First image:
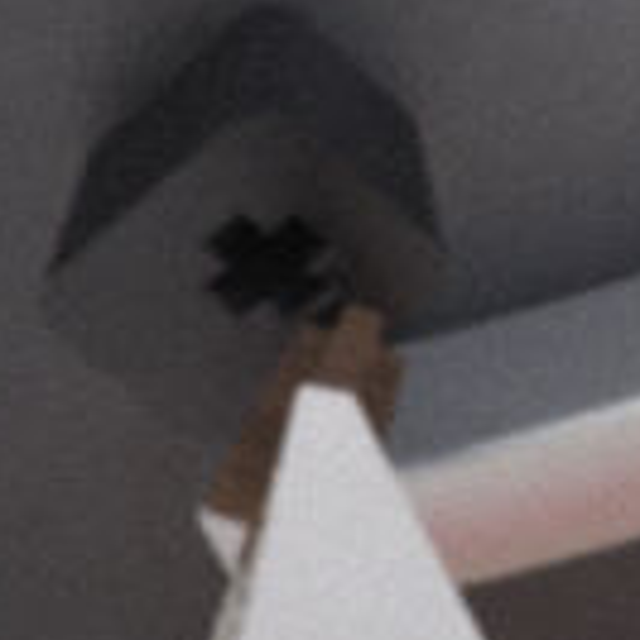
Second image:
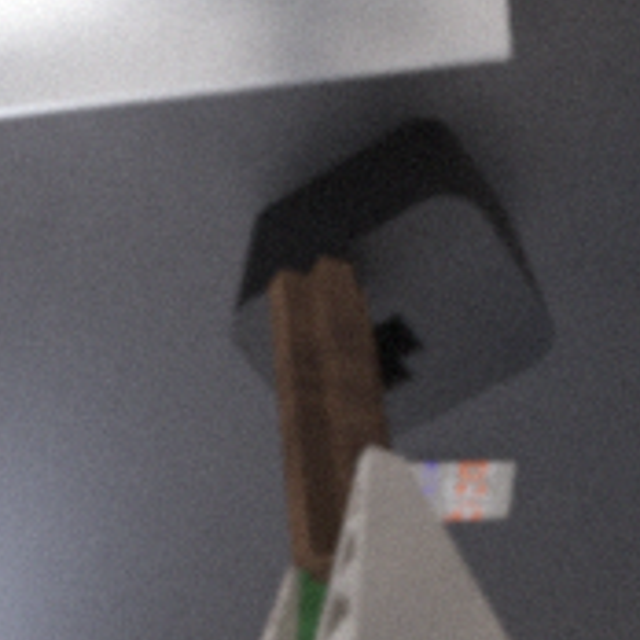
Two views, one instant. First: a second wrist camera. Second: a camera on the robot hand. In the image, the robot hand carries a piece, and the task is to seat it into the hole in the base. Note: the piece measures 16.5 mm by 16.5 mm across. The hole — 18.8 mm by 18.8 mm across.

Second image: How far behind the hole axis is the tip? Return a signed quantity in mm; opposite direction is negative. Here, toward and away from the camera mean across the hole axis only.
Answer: -16

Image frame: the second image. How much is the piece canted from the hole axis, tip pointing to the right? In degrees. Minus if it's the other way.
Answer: -7

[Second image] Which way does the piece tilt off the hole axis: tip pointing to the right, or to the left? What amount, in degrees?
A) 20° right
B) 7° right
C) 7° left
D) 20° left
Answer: C

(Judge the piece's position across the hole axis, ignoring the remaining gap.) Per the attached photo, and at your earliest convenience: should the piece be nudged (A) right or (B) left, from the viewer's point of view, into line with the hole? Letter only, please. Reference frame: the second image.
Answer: A

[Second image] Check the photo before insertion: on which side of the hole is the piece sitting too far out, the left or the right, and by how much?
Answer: The left, 10 mm

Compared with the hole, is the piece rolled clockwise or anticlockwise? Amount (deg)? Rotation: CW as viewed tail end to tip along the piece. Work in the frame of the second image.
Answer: Anticlockwise, 31°

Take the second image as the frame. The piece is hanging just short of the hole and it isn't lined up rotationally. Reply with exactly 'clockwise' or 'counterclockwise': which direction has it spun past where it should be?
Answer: counterclockwise

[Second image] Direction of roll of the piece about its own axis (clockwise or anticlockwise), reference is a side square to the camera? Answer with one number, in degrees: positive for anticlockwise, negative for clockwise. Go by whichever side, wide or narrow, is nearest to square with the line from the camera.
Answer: -30

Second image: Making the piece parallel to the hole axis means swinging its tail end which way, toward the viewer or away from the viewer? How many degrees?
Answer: Toward, 21°
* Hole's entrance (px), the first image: [266, 271]
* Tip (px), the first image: [350, 357]
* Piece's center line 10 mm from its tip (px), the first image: [341, 379]
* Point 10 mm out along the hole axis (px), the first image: [265, 310]
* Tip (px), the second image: [316, 289]
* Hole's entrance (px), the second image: [368, 353]
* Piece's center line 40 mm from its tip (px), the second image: [342, 486]
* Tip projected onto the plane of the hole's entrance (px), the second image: [317, 281]
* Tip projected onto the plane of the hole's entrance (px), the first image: [350, 344]

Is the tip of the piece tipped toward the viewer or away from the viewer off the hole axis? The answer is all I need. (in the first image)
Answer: Away
